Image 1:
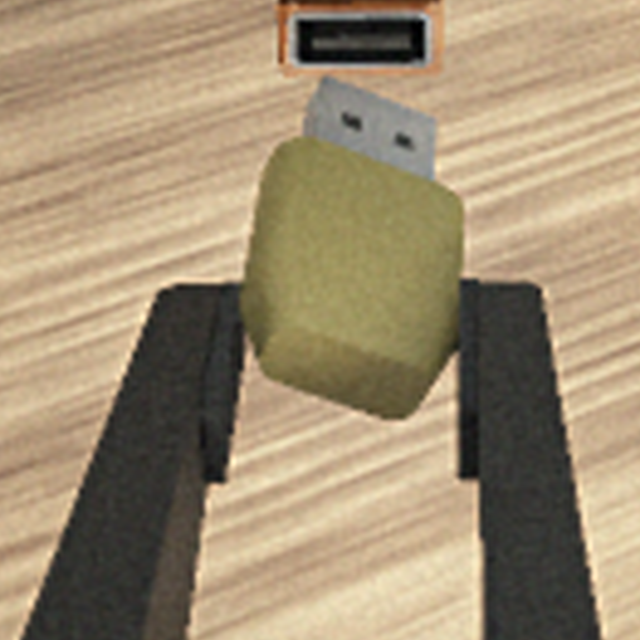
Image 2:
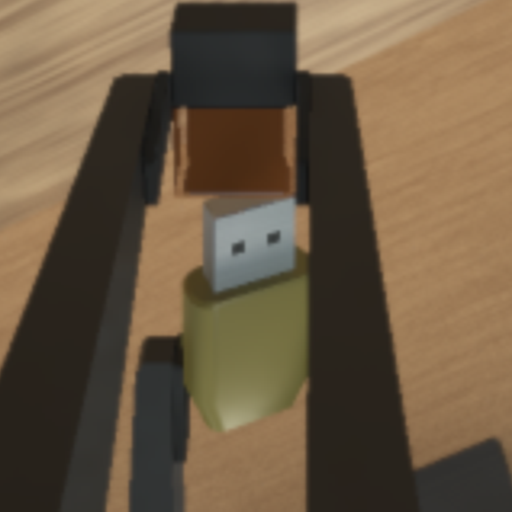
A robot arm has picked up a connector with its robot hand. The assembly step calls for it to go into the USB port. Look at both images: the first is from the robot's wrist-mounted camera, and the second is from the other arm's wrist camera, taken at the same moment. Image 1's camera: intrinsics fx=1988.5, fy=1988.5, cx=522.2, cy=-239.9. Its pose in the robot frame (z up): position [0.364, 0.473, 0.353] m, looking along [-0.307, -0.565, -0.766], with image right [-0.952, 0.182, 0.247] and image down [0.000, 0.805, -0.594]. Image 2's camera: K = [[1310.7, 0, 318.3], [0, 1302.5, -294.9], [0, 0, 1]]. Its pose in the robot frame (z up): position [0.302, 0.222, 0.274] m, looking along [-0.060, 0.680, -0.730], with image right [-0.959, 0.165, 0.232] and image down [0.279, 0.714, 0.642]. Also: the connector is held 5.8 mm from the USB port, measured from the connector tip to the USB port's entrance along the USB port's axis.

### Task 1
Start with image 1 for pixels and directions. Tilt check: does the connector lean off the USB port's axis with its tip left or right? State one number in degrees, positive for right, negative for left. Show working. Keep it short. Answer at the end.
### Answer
Tip at (372, 112)
30 mm back along its center line: (348, 334)
If it were straight, that would be at (355, 329)
The difference has a component of 6.4 px left
At about 12.23 px/mm, that's 6.4 / 12.23 = 0.5 mm
Its back end leans asin(0.5 / 30) = 1° that way, so its tip points right
Answer: 1
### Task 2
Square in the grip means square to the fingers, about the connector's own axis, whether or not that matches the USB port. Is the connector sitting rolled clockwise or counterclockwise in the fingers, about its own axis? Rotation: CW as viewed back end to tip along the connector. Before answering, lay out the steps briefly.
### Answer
Across its tip, its midline runs from (314, 89) to (429, 134)
Square in the fingers, that would run from (309, 112) to (435, 112)
So it's rolled about 25° clockwise
Answer: clockwise
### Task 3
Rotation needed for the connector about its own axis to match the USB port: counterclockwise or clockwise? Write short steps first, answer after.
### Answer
Across its tip, its midline runs from (314, 89) to (429, 134)
Matched to the USB port, that would run from (309, 112) to (435, 112)
So it's rolled about 25° clockwise
Answer: counterclockwise
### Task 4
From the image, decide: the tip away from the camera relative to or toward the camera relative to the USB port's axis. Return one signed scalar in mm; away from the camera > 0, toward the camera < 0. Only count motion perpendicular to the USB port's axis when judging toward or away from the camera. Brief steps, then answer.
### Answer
Image 1: tip at (372, 112), USB port at (360, 40)
Image 2: tip at (249, 197), USB port at (237, 179)
Let g be the gap along the axis, d the offset away from image 1's camera, and s the offset to the right in image 1
s ≈ 1.7 mm
In image 1 it looks 6.7 mm out along the axis: 0.56 g + 0.83 d - 0.01 s = 6.7
In image 2 it looks 2.5 mm out along the axis: 0.82 g - 0.57 d - 0.02 s = 2.5
Solving: g = 5.9 mm, d = 4.1 mm
Answer: 4.1
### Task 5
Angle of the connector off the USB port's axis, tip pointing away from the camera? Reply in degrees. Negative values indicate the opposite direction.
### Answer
-1
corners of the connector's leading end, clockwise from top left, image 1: (323, 72), (439, 116), (419, 151), (304, 107)
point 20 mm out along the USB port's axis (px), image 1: (348, 167)
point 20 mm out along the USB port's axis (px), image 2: (240, 307)
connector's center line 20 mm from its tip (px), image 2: (248, 319)
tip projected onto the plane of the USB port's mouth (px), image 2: (249, 160)
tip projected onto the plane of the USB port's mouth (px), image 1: (374, 76)
